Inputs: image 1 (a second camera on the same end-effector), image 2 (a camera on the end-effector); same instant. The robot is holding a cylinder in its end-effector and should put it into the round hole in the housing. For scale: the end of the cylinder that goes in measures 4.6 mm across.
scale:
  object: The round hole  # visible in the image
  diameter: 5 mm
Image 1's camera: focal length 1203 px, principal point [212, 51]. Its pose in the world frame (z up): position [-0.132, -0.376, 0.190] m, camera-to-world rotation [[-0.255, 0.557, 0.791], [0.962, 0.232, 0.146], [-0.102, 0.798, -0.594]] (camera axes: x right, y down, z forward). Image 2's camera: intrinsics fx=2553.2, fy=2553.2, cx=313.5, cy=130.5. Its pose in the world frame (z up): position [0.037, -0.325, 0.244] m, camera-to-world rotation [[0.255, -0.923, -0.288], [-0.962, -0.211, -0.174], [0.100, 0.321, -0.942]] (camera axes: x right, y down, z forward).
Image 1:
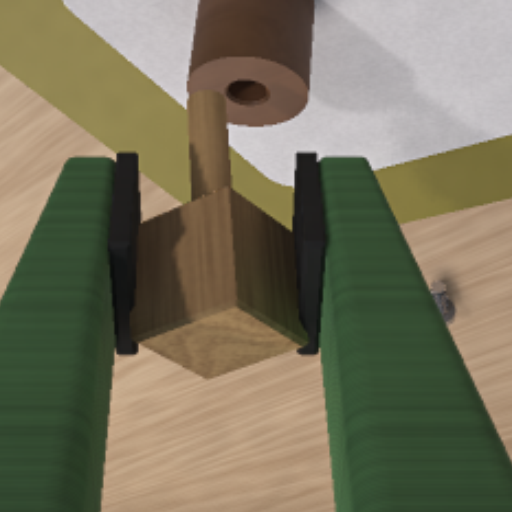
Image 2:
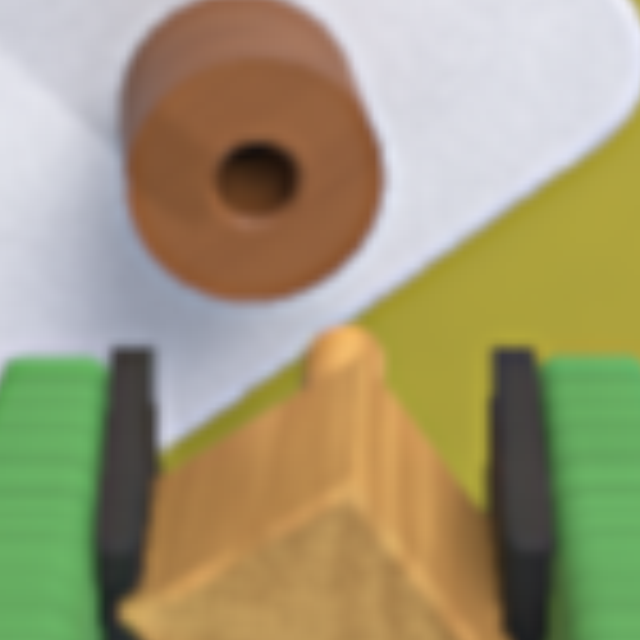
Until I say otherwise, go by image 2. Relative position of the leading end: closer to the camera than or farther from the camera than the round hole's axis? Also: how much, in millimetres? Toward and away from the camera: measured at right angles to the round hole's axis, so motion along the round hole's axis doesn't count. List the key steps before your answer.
Image 2: leading end at [344, 361], round hole at [256, 182]
Image 1: leading end at [206, 101], round hole at [247, 93]
Let g be the gap along the axis, d the offset away from image 2's camera, and s the offset to the right in image 2
s ≈ 2.4 mm
In image 2 it looks 11.2 mm out along the axis: 0.35 g + 0.94 d - 0.02 s = 11.2
In image 1 it looks 1.5 mm out along the axis: 0.82 g - 0.55 d + 0.15 s = 1.5
Solving: g = 7.5 mm, d = 9.2 mm
So: Farther, 9.2 mm

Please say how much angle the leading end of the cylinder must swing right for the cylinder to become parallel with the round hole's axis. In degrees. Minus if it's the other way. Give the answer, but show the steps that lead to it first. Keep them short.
Leading end at [344, 361]
20 mm back along its center line: [327, 537]
If it were straight, that would be at [388, 523]
The difference has a component of 62.6 px left
At about 19.95 px/mm, that's 62.6 / 19.95 = 3.1 mm
Its back end leans asin(3.1 / 20) = 9° that way, so its leading end points right
So: -9

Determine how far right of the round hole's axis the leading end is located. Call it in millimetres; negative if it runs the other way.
+2.4
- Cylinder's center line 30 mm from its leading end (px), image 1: [220, 337]
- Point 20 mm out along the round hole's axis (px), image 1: [233, 232]
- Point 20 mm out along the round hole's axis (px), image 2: [286, 314]
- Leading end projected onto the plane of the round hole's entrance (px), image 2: [330, 310]
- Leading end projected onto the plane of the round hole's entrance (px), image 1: [212, 50]
